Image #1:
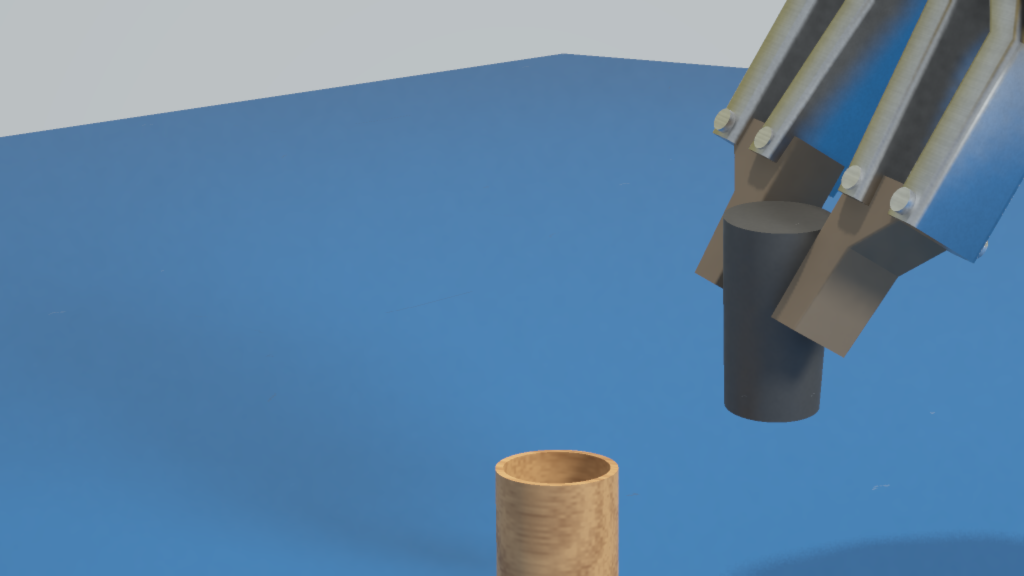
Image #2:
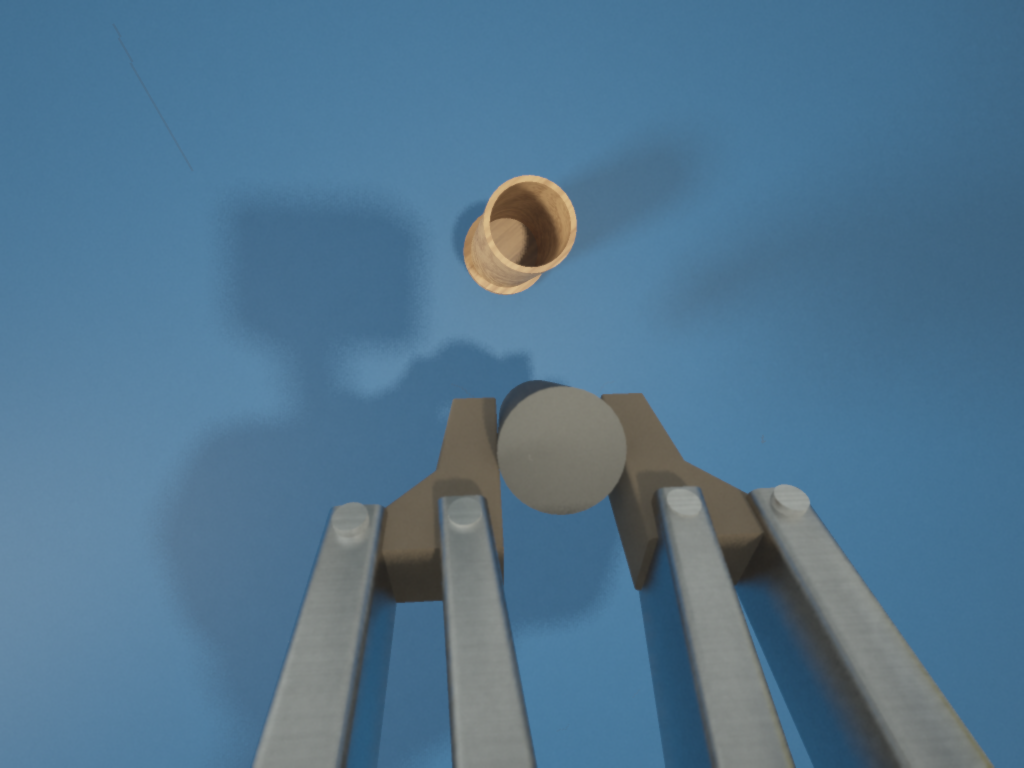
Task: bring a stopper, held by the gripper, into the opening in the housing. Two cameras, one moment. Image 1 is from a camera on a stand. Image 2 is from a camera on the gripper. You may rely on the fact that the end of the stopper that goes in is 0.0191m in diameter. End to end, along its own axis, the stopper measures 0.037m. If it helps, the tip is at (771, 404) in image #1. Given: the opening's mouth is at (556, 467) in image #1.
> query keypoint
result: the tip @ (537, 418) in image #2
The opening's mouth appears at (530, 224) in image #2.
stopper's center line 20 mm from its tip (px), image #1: (775, 303)
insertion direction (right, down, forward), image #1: [0.01, 0.98, 0.21]
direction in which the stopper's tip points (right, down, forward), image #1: [0.00, 0.95, 0.33]
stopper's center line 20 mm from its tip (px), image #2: (548, 432)
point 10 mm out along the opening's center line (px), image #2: (540, 214)
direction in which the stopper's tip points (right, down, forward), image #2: [-0.05, -0.08, 1.00]
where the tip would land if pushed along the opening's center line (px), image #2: (531, 413)
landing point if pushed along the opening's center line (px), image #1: (771, 436)
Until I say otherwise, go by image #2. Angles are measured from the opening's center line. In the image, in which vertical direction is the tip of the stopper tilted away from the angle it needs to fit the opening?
Down
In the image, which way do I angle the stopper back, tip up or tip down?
Tip up
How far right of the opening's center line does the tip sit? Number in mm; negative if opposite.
0.4
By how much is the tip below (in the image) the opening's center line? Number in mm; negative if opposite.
44.6
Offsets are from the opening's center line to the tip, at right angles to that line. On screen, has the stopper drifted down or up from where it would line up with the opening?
Down
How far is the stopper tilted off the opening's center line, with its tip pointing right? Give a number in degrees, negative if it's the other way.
6.2
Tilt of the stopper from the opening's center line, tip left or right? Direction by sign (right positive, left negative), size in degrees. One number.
6.2
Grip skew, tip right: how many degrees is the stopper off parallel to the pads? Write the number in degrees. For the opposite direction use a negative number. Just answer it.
0.0
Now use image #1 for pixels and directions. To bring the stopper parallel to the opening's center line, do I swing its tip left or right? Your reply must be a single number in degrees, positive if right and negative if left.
0.9
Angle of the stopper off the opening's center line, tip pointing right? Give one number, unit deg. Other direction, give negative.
-0.9
